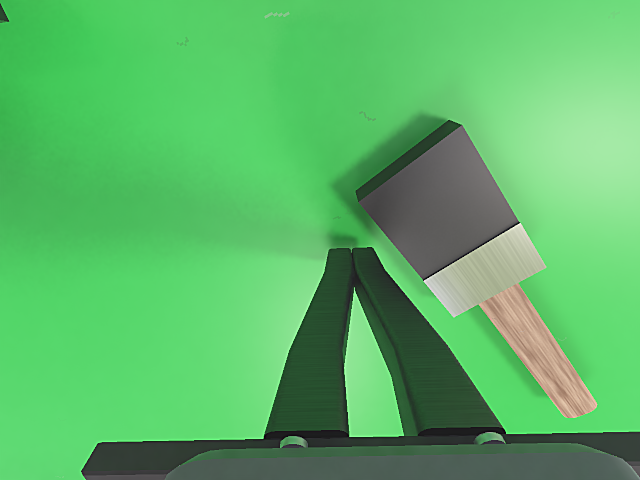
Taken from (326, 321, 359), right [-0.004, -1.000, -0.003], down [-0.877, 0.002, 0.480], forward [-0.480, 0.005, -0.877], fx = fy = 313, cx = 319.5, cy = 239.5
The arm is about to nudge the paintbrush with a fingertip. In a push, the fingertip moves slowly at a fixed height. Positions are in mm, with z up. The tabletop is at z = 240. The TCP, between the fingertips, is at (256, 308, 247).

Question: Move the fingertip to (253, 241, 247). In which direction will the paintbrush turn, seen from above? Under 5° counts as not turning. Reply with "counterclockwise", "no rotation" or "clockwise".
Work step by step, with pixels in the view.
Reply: The push goes from (351, 259) to (509, 265).
In the view, it goes mostly right.
The center of mass is at (493, 288).
The push's line passes above the center of mass.
Pushing right, above the center of mass, turns it clockwise.
Answer: clockwise

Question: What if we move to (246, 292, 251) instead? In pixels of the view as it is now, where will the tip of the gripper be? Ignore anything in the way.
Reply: (389, 283)
